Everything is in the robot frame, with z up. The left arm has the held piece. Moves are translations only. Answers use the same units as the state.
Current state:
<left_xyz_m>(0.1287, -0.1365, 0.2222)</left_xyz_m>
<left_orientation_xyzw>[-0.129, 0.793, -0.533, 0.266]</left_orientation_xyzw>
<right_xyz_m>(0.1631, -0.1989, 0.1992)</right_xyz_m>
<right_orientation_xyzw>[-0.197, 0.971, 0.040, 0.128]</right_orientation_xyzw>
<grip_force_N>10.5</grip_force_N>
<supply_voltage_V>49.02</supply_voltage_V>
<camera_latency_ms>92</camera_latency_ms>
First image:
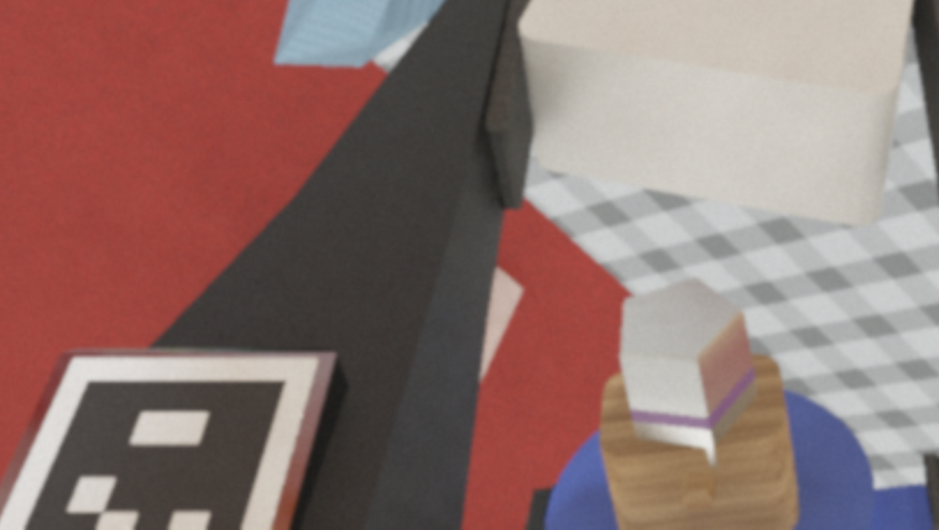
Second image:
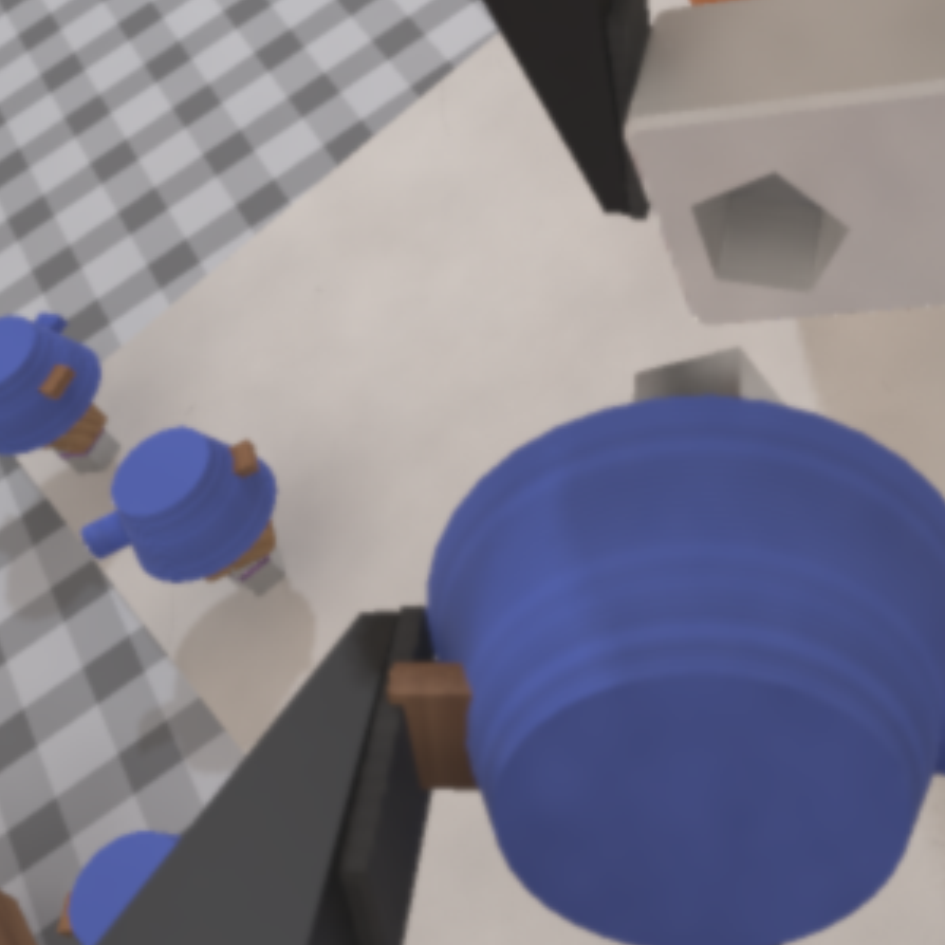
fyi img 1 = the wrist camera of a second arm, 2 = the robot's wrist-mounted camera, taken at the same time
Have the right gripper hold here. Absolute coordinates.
(0.1631, -0.1989, 0.1992)
